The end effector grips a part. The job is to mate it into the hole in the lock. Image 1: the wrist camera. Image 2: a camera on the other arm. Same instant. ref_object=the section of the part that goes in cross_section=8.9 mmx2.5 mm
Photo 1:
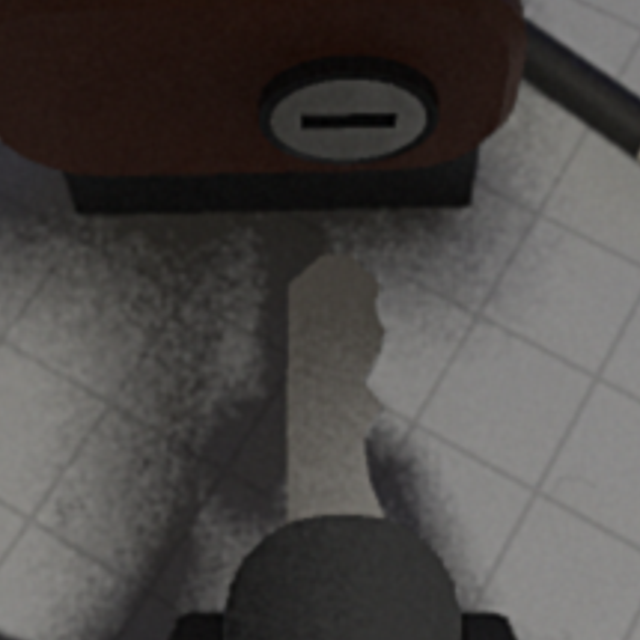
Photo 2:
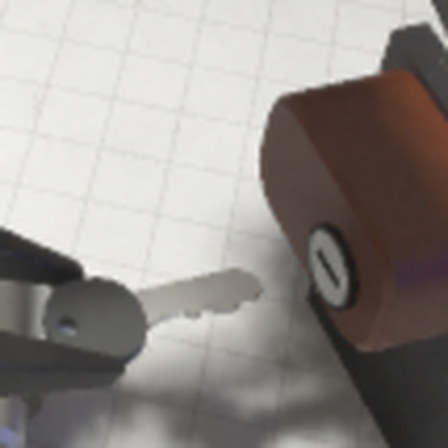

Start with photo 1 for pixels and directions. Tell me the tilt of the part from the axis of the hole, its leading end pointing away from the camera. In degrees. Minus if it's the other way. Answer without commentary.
0
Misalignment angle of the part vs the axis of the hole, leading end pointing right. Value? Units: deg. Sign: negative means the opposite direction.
+1
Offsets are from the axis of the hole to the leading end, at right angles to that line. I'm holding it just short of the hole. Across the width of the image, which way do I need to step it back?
To the right.
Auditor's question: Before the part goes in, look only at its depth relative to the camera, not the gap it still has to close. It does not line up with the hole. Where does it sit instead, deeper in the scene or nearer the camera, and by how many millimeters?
Deeper in the scene, 2 mm
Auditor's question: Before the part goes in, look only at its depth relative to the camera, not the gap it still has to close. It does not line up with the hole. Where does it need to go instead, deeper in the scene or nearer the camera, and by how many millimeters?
Nearer the camera, 2 mm
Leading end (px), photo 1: (336, 260)
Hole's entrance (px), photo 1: (348, 120)
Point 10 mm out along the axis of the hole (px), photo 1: (351, 213)
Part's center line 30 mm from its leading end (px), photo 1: (341, 584)
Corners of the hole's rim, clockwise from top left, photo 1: (300, 114), (397, 112), (396, 127), (301, 129)
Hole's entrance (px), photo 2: (328, 268)
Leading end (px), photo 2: (258, 284)
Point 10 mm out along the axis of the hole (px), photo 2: (281, 279)
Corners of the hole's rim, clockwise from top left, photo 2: (319, 245), (340, 282), (337, 290), (316, 254)
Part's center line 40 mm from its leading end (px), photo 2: (66, 330)
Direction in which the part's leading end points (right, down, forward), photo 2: [0.97, -0.20, 0.16]
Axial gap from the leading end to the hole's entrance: 14 mm
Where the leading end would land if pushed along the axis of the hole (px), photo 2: (322, 269)
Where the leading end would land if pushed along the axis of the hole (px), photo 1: (333, 133)
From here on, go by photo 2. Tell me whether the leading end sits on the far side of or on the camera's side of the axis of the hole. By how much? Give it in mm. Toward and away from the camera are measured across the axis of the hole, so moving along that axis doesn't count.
Far side, 3 mm
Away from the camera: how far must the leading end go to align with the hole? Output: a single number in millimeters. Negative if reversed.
-3
